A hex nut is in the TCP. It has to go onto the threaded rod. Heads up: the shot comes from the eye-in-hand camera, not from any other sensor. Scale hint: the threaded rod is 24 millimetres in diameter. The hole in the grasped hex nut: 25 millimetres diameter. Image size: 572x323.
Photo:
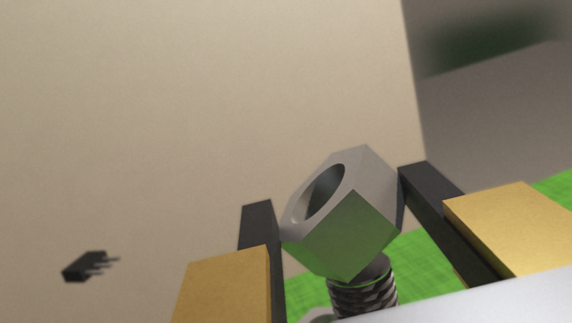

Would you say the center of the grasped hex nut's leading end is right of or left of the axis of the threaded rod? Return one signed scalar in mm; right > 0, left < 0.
4.1

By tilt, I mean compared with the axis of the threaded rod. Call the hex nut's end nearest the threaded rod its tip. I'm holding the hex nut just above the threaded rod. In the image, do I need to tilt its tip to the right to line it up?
No

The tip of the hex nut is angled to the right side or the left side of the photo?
It is angled to the right side.

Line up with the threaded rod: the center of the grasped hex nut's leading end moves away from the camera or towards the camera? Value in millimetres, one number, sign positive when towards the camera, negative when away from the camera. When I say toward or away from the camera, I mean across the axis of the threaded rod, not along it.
0.2

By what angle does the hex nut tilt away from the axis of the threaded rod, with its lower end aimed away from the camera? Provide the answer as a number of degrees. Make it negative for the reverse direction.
3

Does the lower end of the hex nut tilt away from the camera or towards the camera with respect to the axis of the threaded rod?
away
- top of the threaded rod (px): [356, 264]
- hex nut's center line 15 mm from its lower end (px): [329, 203]
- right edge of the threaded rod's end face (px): [387, 258]
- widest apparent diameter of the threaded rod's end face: 64 px
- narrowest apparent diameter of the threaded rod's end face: 34 px
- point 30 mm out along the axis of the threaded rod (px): [338, 185]
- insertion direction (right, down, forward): [0.24, 0.92, 0.30]
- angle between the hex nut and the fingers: 90°
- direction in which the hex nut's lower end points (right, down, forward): [0.73, 0.64, 0.23]
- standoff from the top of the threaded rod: 12.2 mm
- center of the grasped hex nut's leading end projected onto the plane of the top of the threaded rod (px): [367, 262]
